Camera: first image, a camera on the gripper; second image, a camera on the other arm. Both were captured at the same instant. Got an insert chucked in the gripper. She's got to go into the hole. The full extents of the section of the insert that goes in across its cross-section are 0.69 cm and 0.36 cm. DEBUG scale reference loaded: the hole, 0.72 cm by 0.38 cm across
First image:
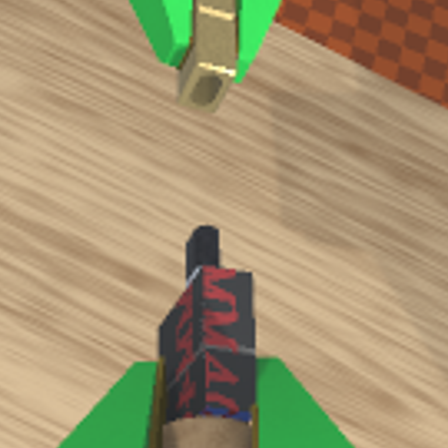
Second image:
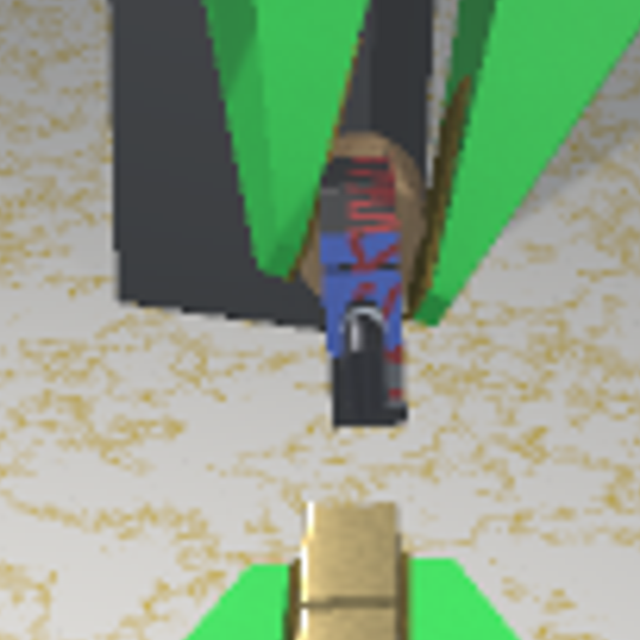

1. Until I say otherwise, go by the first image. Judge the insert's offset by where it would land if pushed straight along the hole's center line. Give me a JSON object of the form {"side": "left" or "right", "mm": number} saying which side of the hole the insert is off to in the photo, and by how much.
{"side": "left", "mm": 0.8}
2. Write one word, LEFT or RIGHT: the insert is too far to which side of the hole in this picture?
LEFT
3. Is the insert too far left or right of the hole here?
left
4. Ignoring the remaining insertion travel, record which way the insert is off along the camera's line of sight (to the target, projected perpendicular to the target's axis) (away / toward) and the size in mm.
Away, 1.0 mm
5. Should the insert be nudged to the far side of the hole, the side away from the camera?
No
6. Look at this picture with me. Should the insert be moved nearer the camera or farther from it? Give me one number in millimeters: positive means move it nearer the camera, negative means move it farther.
+1.0 mm
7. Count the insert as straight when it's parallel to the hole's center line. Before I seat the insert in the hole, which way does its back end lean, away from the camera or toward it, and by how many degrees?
Away from the camera, by 3.5 degrees.
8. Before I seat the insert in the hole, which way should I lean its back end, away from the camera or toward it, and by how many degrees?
Toward the camera, by 3.5 degrees.
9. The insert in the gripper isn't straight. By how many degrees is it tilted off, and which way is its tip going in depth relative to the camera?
3.5°, tip toward the camera
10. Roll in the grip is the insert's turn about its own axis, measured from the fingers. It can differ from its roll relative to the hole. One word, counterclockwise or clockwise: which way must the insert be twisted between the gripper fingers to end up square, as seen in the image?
counterclockwise
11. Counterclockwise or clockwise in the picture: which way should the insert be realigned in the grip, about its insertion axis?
counterclockwise
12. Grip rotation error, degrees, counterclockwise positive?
-23.5°
